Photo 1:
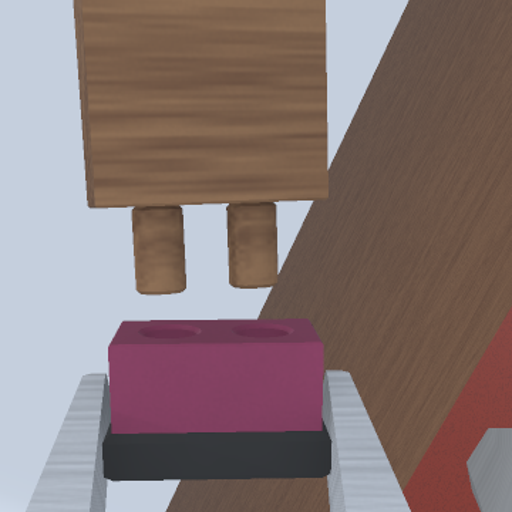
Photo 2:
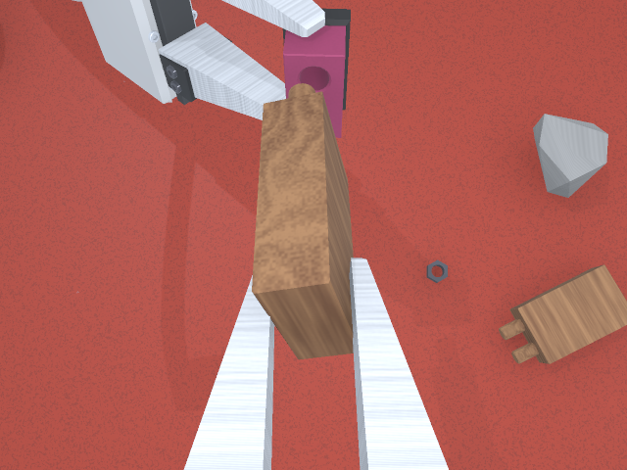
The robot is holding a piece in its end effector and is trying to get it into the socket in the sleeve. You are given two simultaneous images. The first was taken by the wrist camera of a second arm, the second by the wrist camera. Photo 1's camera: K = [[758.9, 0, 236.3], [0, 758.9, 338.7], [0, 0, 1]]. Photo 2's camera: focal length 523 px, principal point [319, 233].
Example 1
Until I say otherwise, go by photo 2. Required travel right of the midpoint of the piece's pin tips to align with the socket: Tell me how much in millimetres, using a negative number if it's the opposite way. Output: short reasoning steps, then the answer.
Tip at [308, 113], socket at [314, 100]
Gap along the axis ≈ 7.8 mm
Pushed straight in, it lands at [309, 97]
Its miss has a component of 4.9 px left
Scale that way ≈ 2.97 px/mm
Offset = 4.9 / 2.97 = 1.6 mm
So: +1.6
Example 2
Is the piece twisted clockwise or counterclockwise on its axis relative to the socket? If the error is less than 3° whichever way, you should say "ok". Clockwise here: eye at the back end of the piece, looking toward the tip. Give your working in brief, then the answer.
Across its tip, its midline runs from [296, 115] to [320, 110]
Matched to the socket, that would run from [295, 113] to [321, 112]
So it's rolled about 13° counterclockwise
So: counterclockwise
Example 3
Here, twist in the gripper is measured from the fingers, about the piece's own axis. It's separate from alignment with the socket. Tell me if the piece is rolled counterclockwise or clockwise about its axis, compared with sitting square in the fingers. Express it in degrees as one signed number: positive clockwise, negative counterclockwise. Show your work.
Across its tip, its midline runs from [296, 115] to [320, 110]
Square in the fingers, that would run from [295, 113] to [321, 112]
So it's rolled about 13° counterclockwise
So: -13
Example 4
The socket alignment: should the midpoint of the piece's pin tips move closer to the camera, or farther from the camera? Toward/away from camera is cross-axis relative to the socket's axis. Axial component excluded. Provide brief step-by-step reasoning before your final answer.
Photo 2: tip at [308, 113], socket at [314, 100]
Photo 1: tip at [208, 289], socket at [216, 330]
Let g be the gap along the axis, d the offset away from photo 2's camera, and s the offset to the right in photo 2
s ≈ -1.6 mm
In photo 2 it looks 4.2 mm out along the axis: 0.66 g + 0.75 d + 0.01 s = 4.2
In photo 1 it looks 7.2 mm out along the axis: 0.97 g - 0.01 d + 0.23 s = 7.2
Solving: g = 7.8 mm, d = -1.2 mm
So: farther
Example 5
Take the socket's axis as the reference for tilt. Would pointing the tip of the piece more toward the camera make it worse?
No
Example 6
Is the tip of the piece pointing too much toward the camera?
No
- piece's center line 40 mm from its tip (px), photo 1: [197, 45]
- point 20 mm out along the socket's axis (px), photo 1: [214, 216]
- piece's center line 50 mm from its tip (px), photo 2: [310, 236]
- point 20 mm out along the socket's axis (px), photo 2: [311, 142]
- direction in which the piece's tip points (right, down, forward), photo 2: [-0.02, -0.81, 0.59]
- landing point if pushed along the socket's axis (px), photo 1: [209, 332]
